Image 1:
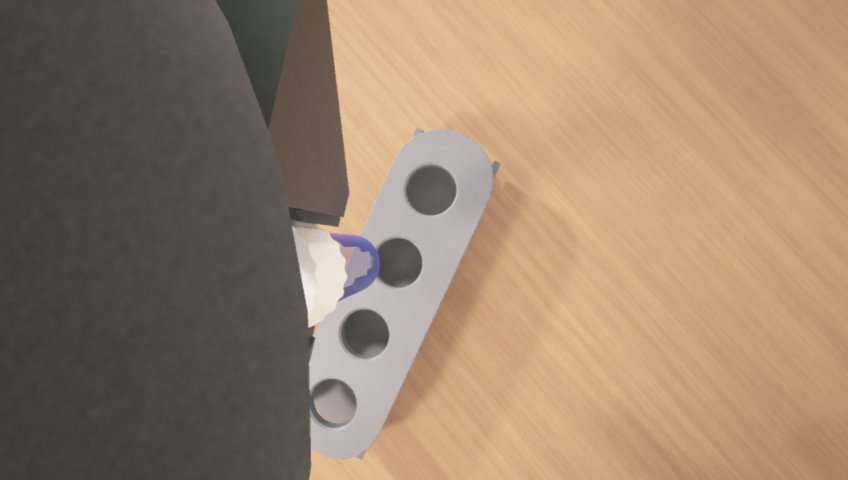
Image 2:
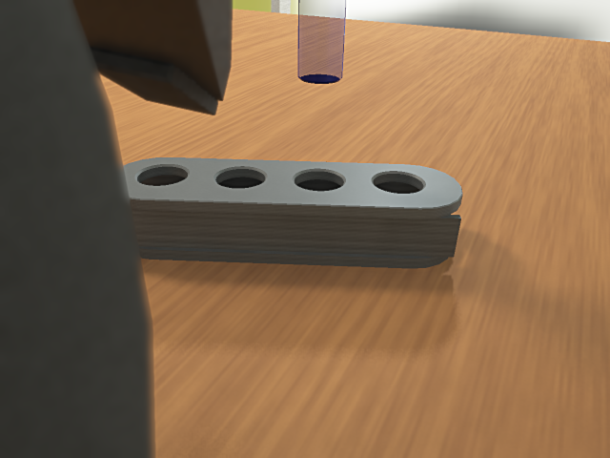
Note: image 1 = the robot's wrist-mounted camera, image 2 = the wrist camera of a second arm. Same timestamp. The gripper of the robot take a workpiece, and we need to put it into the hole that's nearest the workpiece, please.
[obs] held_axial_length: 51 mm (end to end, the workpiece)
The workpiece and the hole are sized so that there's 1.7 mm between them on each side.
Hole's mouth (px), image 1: [397, 263]
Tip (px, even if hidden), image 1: [352, 263]
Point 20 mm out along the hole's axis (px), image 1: [386, 265]
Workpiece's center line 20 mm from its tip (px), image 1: [327, 267]
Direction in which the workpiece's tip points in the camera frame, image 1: [0.13, 0.00, 0.99]
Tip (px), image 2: [319, 78]
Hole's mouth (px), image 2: [319, 179]
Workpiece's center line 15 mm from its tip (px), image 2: [321, 38]
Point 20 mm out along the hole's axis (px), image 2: [320, 133]
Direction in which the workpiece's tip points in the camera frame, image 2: [-0.02, 0.86, 0.50]
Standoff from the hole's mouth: 40 mm
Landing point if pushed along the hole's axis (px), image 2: [317, 172]
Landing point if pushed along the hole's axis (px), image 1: [382, 258]
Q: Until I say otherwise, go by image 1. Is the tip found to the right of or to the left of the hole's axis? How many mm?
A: 6 mm left
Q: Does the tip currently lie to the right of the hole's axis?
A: No
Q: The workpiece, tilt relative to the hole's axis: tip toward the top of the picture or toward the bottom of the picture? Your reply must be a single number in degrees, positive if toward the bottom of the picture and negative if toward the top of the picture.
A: 0
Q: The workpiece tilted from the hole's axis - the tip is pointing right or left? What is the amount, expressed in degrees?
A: 0°
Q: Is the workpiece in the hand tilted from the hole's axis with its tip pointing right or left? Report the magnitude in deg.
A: 0°
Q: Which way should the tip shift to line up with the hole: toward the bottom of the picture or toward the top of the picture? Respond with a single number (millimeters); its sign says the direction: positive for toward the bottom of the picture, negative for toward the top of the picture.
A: 2
